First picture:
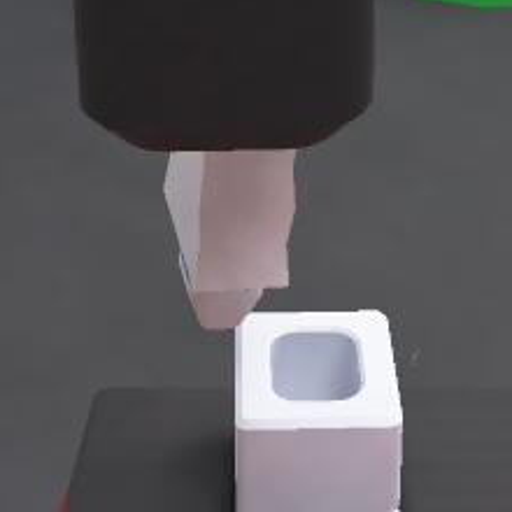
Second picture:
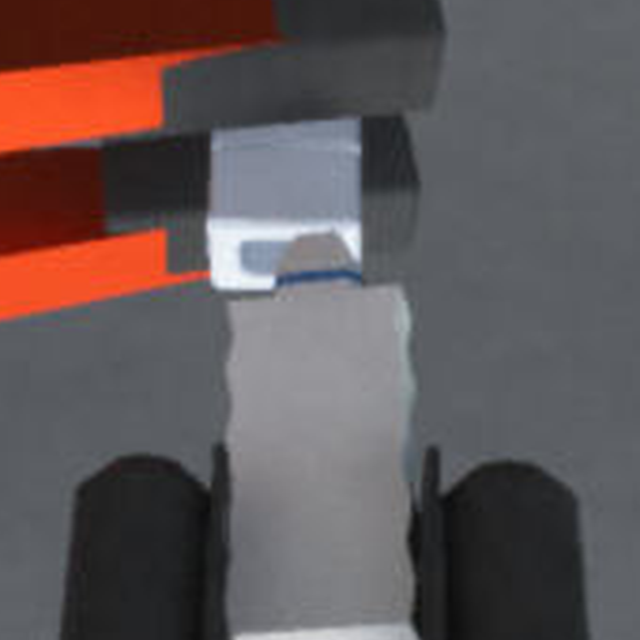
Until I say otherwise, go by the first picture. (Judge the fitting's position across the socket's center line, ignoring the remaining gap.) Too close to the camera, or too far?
Too far.
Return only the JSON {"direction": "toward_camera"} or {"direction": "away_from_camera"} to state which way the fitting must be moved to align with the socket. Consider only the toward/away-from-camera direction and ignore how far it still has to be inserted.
{"direction": "toward_camera"}
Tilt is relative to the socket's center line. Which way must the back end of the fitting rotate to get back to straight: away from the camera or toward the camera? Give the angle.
Toward the camera, 2°
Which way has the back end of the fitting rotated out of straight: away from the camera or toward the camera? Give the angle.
Away from the camera, 2°
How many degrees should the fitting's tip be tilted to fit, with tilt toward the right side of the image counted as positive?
4°
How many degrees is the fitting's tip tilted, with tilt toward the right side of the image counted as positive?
-4°
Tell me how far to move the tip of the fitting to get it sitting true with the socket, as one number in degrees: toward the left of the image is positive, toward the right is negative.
-4°
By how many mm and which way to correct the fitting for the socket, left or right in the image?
5.5 mm right
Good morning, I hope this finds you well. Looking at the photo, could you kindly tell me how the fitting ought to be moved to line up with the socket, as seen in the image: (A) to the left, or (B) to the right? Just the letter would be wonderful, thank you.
B
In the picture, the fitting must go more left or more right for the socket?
More right
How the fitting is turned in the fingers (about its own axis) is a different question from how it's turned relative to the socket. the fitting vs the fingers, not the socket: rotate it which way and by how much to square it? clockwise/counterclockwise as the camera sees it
clockwise, 10°
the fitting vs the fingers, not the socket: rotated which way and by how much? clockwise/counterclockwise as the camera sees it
counterclockwise, 10°
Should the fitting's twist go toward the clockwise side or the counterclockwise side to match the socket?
clockwise
